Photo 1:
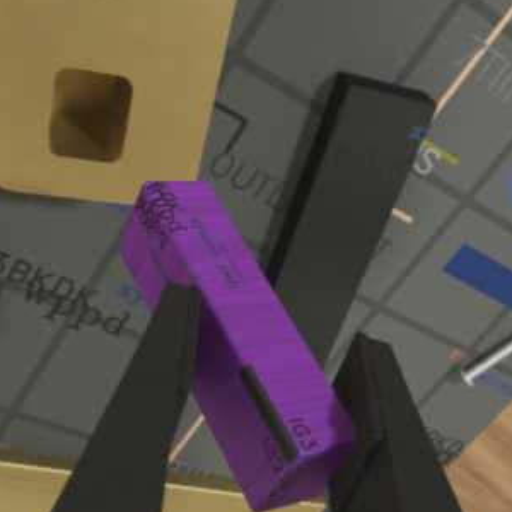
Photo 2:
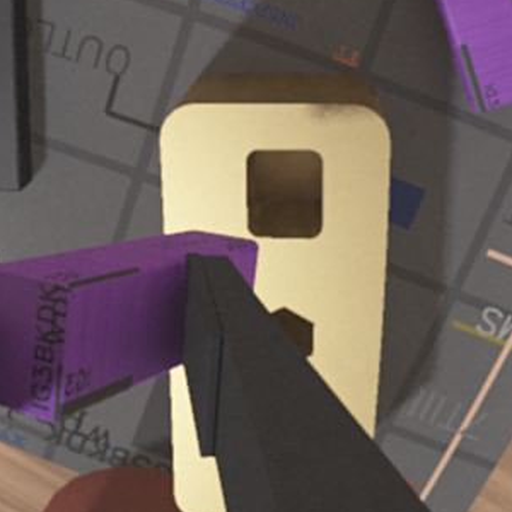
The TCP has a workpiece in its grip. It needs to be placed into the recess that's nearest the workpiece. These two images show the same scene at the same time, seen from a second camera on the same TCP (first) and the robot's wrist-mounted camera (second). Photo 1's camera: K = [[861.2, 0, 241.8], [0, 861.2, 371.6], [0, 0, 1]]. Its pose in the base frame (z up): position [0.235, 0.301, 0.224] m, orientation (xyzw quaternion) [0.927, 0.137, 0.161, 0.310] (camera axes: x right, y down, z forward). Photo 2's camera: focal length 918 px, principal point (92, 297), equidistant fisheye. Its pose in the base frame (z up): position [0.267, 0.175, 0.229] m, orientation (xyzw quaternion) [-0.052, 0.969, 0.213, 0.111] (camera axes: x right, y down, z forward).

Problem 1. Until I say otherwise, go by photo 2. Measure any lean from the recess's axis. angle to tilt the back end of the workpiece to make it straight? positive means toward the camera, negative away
-11°

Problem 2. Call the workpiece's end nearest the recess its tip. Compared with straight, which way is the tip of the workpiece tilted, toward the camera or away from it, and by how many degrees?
Away from the camera, 11°

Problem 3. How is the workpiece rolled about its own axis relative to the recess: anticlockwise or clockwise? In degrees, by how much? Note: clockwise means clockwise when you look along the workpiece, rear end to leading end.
Clockwise, 4 degrees

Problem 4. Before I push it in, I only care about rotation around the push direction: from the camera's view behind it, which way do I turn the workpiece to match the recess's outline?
Counterclockwise

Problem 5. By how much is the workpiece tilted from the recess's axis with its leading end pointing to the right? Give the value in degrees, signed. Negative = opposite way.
20

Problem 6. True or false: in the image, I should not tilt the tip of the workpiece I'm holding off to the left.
False

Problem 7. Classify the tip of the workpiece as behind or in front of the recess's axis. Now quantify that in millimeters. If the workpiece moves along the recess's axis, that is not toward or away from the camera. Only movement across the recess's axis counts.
Behind, 3 mm

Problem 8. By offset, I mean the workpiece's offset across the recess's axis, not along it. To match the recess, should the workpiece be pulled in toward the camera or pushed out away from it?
Pulled in

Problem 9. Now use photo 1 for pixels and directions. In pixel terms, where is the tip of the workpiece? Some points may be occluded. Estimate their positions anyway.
(162, 215)

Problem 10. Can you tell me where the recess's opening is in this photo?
(89, 117)

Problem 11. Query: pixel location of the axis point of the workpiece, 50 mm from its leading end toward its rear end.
(290, 446)

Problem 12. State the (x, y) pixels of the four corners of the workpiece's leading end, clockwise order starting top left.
(142, 179), (209, 179), (179, 247), (115, 250)

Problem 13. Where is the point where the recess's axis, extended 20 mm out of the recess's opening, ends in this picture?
(98, 157)

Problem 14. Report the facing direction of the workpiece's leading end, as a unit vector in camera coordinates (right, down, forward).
[-0.43, -0.78, 0.46]

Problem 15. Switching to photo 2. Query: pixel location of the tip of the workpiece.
(218, 282)

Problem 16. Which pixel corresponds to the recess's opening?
(284, 194)

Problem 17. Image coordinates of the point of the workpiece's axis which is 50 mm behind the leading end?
(47, 335)

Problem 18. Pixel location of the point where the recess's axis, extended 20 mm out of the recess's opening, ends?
(280, 226)

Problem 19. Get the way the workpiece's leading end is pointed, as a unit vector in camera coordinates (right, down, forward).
[0.53, -0.14, 0.84]

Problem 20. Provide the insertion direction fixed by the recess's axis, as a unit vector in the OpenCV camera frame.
[0.24, -0.40, 0.88]

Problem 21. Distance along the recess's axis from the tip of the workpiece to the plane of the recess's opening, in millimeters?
45 mm

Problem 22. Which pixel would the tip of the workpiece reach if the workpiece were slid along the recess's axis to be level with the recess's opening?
(242, 201)

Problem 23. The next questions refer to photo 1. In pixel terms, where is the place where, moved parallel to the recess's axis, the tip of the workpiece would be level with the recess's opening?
(132, 116)

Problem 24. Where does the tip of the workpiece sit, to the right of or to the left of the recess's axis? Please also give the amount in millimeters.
Right, 9 mm

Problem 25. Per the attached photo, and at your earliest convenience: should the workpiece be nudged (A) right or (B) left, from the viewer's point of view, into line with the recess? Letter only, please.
B
